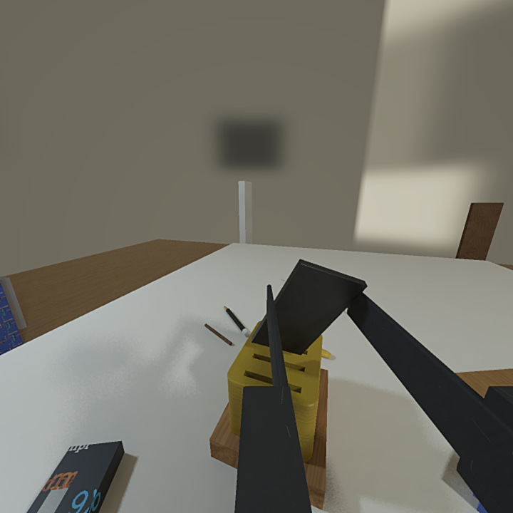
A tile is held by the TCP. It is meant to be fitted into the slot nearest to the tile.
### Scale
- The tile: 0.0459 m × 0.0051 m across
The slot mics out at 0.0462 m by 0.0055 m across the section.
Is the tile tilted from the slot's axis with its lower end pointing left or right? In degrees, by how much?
Left, 22 degrees
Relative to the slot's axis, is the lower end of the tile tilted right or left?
Left
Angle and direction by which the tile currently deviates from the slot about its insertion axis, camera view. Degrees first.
20° counterclockwise
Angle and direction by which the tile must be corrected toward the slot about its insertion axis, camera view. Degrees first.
20° clockwise
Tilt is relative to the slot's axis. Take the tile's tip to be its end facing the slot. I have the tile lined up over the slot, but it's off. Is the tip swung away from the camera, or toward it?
Away from the camera.
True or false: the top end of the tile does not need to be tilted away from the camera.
False
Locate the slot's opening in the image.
(277, 362)
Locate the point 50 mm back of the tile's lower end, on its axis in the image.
(303, 311)
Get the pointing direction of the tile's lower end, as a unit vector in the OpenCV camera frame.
[-0.34, 0.75, 0.56]
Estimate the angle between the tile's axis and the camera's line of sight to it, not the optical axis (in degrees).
38 degrees
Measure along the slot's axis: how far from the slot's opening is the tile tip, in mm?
15.8 mm
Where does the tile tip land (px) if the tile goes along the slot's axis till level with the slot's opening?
(276, 361)
